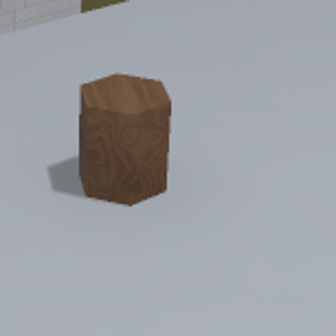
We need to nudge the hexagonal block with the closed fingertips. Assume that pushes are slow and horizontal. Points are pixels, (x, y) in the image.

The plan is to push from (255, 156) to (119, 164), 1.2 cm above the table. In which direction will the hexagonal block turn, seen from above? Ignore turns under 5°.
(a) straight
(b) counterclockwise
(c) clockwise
c
